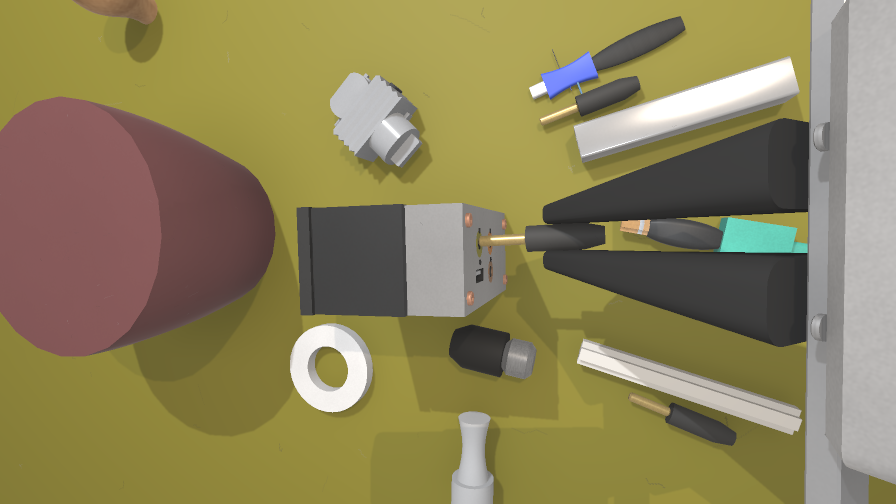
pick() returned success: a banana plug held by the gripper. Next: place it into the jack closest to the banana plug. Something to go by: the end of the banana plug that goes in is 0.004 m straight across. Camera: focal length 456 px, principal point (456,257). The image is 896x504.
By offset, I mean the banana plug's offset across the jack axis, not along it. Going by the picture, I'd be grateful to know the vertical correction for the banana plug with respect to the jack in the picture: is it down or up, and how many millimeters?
Down, 1 mm

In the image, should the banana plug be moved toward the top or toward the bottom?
Bottom

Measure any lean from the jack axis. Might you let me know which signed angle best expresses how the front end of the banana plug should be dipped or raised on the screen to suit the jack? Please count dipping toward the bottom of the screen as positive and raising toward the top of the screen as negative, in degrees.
-1.8°

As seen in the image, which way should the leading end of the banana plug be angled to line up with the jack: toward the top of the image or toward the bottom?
top
